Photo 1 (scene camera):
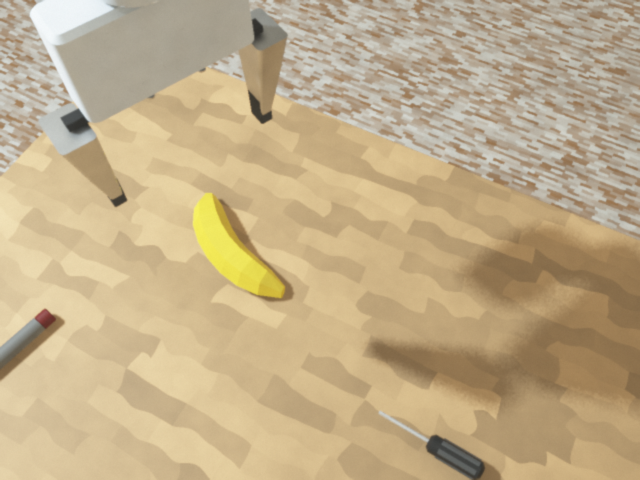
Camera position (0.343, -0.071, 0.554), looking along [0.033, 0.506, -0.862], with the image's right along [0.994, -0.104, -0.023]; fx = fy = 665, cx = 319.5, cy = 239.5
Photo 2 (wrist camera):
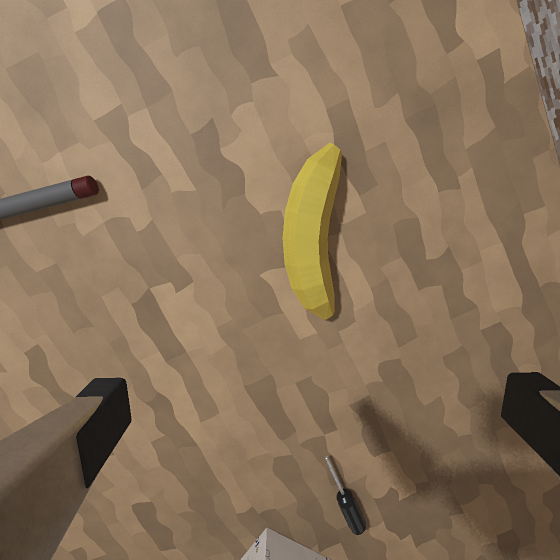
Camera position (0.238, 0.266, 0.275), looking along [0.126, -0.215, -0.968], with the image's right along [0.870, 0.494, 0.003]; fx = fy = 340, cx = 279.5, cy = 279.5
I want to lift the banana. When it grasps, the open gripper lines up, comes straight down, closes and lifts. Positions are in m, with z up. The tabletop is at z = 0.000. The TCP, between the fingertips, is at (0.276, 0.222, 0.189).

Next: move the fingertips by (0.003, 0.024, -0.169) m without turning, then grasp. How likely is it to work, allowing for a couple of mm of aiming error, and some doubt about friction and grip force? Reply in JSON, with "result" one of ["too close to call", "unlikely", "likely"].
{"result": "too close to call"}
